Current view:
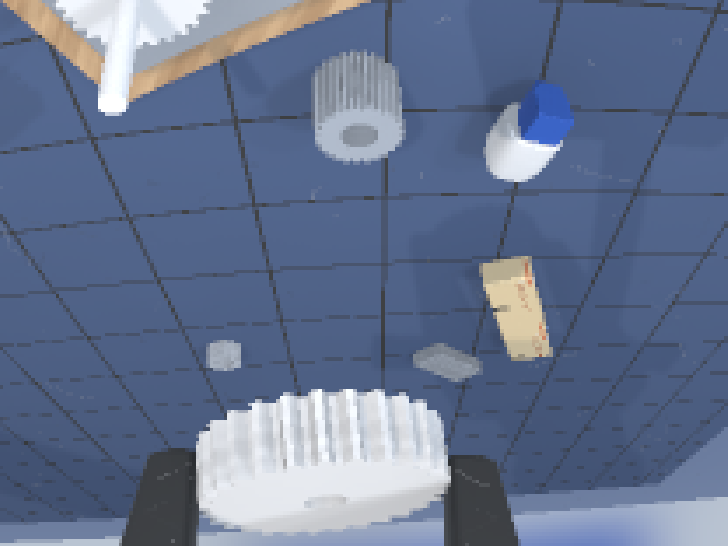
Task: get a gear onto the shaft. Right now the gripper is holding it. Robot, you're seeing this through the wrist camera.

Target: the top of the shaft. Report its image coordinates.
[112, 104]
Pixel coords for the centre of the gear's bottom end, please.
[319, 439]
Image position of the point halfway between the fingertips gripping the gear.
[322, 460]
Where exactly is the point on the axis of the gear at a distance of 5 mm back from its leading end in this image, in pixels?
[322, 470]
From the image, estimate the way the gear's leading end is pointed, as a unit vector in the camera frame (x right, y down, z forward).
[-0.12, -0.94, 0.33]
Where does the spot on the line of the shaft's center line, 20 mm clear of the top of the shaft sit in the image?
[101, 182]
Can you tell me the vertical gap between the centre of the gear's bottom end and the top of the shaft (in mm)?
74.2
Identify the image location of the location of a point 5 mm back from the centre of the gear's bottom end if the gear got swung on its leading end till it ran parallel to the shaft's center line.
[320, 471]
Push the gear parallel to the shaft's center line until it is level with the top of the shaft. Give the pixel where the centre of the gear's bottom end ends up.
[307, 75]
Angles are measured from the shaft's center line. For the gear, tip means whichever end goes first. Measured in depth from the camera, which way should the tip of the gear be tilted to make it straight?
Toward the camera
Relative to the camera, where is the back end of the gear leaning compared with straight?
Toward the camera
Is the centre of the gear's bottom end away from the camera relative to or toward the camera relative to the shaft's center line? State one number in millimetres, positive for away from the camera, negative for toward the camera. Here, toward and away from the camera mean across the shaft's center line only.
-10.9
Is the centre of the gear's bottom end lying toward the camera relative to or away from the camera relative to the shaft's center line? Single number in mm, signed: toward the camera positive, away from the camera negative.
+10.9
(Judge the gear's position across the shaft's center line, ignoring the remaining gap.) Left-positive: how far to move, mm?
38.1 mm
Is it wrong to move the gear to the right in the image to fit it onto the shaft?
Yes
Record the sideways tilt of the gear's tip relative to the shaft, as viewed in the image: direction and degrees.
Left, 3°
